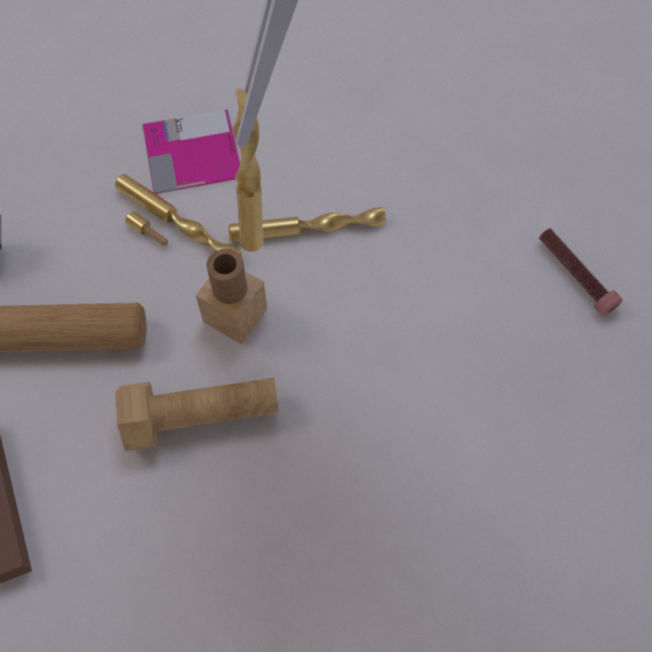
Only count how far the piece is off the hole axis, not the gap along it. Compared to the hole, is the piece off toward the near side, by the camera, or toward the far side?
Toward the near side, 4.5 mm.

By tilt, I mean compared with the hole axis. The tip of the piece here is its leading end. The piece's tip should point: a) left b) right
b

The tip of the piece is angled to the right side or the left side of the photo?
It is angled to the left side.

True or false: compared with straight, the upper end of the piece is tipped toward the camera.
False

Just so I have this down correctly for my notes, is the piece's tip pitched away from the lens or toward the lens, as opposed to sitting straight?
Toward

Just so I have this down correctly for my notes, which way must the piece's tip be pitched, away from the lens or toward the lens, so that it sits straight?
Away

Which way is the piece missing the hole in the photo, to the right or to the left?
It's missing it to the right.

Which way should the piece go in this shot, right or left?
It should go left.

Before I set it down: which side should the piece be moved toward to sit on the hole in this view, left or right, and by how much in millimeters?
Left, 15.3 millimeters
